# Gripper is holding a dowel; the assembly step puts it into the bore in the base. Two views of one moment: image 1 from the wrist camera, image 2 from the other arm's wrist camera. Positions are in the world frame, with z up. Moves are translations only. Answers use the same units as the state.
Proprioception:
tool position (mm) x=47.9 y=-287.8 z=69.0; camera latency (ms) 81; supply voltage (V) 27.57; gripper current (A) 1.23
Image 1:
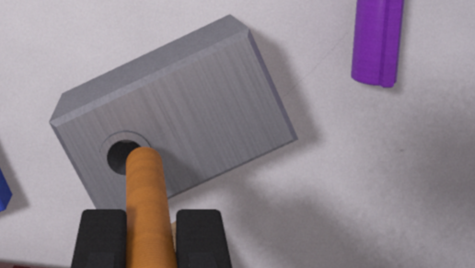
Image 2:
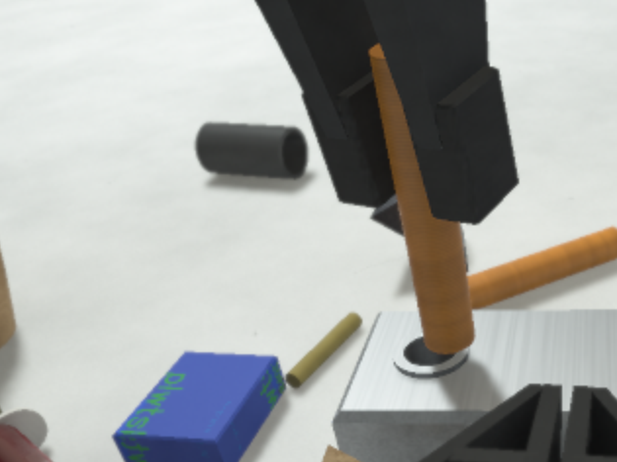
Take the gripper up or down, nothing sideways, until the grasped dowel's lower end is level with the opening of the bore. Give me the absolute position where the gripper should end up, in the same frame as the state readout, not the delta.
x=47.9 y=-287.8 z=64.4
